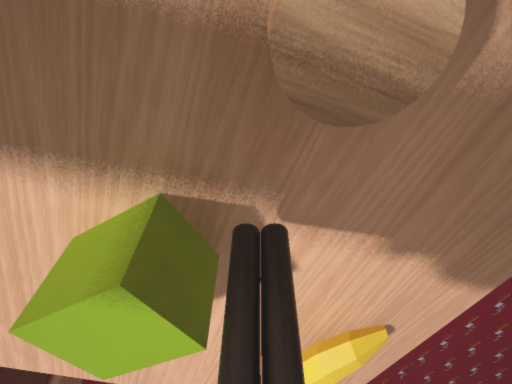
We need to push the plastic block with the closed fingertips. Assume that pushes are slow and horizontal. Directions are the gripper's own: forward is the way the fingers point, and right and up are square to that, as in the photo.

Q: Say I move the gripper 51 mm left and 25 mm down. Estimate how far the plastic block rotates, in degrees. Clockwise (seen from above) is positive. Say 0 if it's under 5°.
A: 0

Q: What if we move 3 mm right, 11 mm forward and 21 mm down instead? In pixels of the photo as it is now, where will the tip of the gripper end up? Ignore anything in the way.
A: (265, 250)

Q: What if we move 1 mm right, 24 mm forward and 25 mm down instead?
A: (262, 237)

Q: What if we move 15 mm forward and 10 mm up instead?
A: (260, 200)

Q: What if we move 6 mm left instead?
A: (246, 236)

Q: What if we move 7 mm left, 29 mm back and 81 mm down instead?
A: (248, 378)
